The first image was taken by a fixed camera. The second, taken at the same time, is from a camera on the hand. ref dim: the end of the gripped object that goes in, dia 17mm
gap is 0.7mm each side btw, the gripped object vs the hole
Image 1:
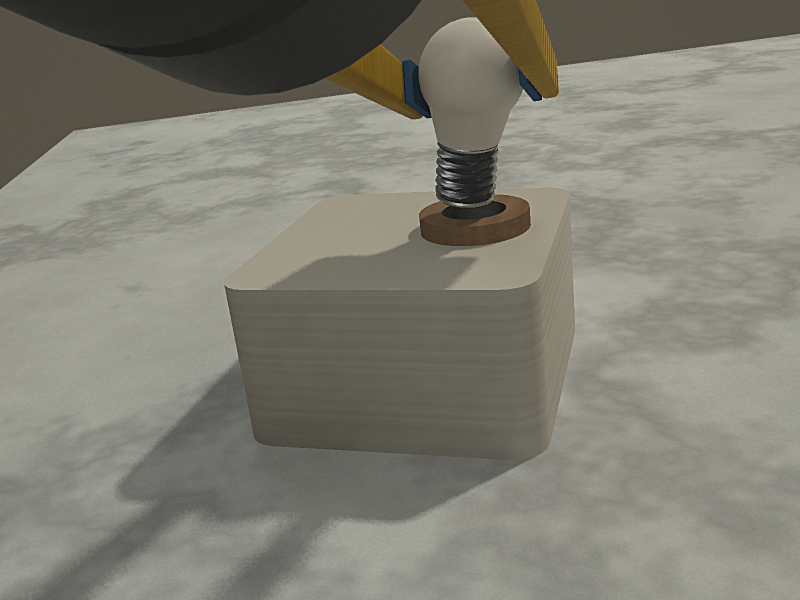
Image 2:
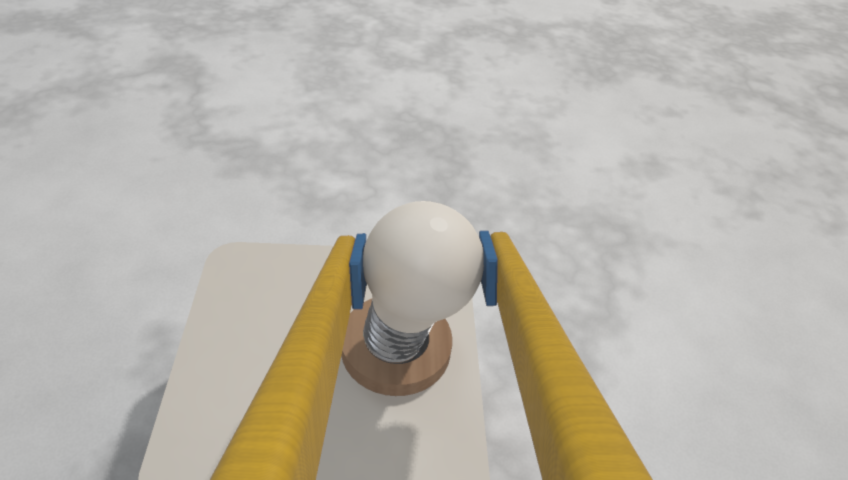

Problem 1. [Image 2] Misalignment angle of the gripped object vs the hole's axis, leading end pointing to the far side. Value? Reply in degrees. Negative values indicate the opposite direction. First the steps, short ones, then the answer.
Leading end at [392, 336]
30 mm back along its center line: [418, 273]
If it were straight, that would be at [398, 259]
The difference has a component of 10.9 px to the near side
At about 3.07 px/mm, that's 10.9 / 3.07 = 3.6 mm
Its rear end leans asin(3.6 / 30) = 7° that way, so its leading end points to the far side
So: +7
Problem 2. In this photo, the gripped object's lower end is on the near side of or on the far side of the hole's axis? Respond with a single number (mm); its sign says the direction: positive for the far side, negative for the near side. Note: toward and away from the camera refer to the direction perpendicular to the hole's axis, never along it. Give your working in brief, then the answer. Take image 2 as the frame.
Image 2: leading end at [392, 336], hole at [396, 336]
Image 1: leading end at [464, 196], hole at [473, 209]
Let g be the gap along the axis, d the offset away from image 2's camera, and s the offset to the right in image 2
s ≈ -1.2 mm
In image 2 it looks 0.0 mm out along the axis: 0.6 g + 0.8 d = 0.0
In image 1 it looks 3.8 mm out along the axis: 0.96 g + 0.27 d - 0.07 s = 3.8
Solving: g = 4.9 mm, d = -3.7 mm
So: -3.7
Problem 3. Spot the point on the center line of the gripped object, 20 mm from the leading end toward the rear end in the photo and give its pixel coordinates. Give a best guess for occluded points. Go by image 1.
[468, 128]
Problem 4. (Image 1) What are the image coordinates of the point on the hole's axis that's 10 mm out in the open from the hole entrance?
[471, 175]
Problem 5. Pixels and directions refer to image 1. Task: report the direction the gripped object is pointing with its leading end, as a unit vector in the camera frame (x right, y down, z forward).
[-0.01, 0.86, 0.51]
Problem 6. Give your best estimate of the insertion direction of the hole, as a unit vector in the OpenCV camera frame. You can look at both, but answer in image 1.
[0.11, 0.93, 0.36]
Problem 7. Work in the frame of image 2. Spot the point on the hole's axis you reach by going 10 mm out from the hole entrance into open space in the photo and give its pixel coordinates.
[398, 314]
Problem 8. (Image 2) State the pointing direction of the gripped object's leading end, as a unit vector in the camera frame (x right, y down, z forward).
[-0.24, 0.60, 0.76]
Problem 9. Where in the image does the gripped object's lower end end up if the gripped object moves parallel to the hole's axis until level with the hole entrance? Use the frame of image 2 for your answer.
[391, 347]
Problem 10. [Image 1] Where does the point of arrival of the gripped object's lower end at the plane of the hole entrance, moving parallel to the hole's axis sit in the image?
[466, 213]
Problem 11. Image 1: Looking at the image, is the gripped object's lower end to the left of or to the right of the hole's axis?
Left
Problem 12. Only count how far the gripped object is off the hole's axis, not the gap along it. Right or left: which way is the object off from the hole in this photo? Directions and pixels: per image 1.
It's off to the left.
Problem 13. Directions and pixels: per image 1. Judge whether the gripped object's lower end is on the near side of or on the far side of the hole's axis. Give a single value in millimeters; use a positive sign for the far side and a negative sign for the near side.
-3.3
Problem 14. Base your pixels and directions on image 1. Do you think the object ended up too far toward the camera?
Yes
